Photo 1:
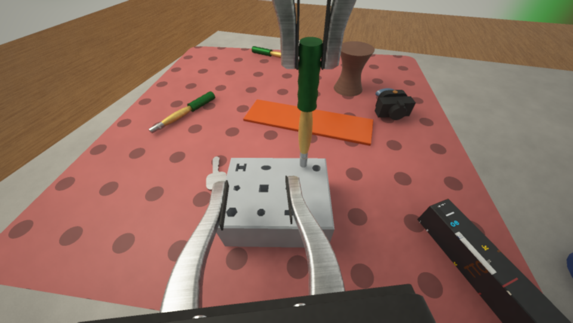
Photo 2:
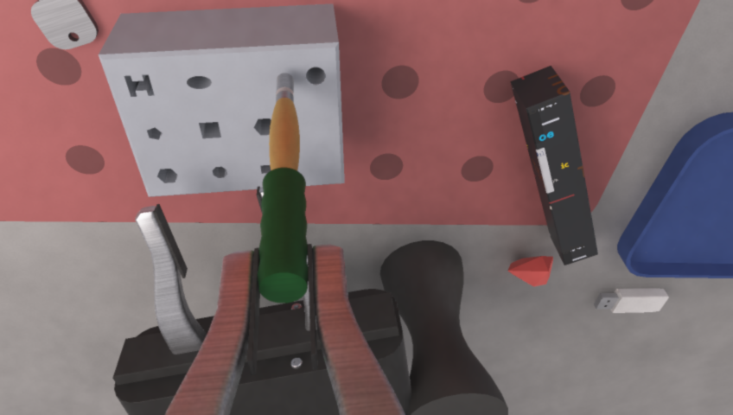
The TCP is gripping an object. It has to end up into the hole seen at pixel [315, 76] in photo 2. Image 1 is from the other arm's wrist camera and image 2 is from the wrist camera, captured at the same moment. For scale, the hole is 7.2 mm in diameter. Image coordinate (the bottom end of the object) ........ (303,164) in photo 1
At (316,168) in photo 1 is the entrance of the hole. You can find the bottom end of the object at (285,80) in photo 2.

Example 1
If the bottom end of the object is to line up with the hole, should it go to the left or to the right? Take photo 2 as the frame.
Right

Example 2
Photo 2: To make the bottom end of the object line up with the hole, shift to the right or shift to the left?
Right

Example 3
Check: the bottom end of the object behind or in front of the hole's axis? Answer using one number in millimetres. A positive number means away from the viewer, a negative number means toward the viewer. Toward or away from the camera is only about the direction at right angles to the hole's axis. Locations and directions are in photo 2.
-0.2

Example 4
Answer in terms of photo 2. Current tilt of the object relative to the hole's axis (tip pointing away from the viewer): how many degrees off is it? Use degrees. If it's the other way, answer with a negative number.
-1.1
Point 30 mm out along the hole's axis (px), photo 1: (319,142)
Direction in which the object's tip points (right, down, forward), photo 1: [0.01, 0.64, 0.77]
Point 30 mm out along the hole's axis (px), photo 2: (318,120)
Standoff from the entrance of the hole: 3.3 mm
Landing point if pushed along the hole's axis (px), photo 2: (285,75)
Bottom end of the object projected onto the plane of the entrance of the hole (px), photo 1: (303,167)

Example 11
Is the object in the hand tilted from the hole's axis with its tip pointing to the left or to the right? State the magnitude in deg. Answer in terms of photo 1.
0.1 degrees left
